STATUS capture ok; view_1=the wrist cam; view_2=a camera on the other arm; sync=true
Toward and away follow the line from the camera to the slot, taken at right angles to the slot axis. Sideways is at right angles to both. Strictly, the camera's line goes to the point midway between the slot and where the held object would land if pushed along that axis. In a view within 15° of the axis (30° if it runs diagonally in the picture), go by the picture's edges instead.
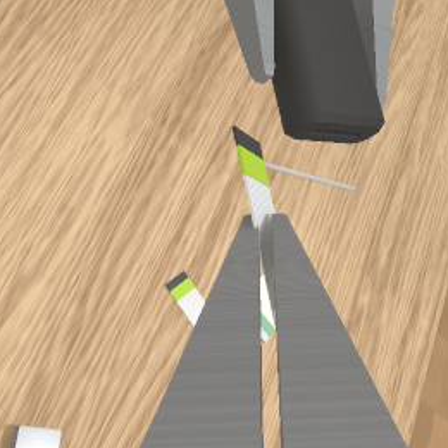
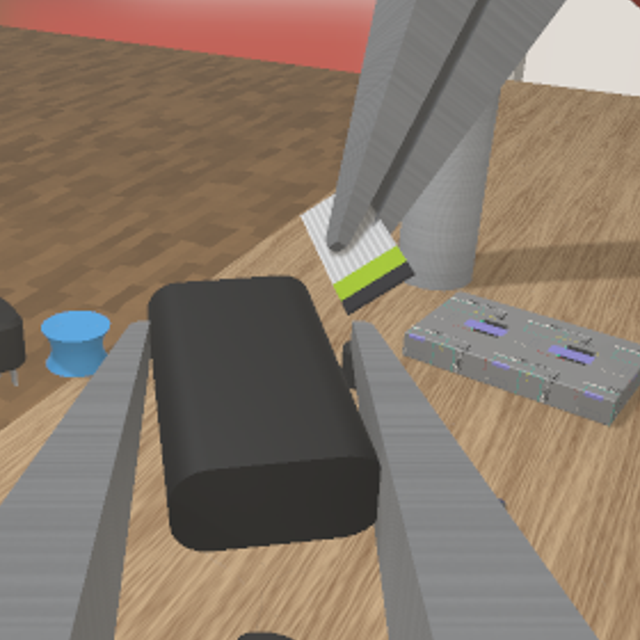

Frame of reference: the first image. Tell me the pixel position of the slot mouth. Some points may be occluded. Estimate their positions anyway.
x=337, y=133

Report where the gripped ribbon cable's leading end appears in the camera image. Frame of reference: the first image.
x=246, y=135

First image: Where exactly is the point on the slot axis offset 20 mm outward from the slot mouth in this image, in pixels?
x=358, y=217

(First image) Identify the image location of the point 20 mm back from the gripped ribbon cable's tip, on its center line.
x=266, y=228

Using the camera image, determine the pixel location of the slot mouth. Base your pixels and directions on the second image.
x=226, y=310

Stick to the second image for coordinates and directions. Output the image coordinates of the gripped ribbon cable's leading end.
x=380, y=294

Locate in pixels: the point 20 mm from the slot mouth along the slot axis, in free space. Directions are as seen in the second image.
x=211, y=254

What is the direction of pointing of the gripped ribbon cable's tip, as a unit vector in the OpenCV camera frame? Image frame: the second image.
[0.15, 0.50, -0.85]

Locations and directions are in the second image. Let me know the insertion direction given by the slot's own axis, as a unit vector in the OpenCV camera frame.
[0.15, 0.50, -0.85]

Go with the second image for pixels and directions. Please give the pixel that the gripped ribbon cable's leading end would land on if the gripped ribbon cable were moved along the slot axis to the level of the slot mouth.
x=383, y=299

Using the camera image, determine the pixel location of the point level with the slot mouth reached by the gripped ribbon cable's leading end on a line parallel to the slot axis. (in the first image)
x=244, y=126

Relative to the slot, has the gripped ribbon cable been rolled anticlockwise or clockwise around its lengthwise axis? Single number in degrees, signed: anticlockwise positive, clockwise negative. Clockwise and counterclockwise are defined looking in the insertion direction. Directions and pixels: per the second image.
-32

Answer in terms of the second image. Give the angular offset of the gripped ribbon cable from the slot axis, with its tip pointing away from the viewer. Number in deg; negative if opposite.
0

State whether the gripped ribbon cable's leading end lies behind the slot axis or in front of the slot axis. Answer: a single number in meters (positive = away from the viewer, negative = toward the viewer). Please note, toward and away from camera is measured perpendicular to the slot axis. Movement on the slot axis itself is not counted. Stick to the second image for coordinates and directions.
0.0093

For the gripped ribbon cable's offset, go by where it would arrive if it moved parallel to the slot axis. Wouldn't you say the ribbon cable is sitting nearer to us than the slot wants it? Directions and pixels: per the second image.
No

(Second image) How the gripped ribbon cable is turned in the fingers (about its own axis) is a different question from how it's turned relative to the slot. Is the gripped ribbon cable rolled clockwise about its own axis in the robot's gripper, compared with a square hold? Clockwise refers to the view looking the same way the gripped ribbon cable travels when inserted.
No
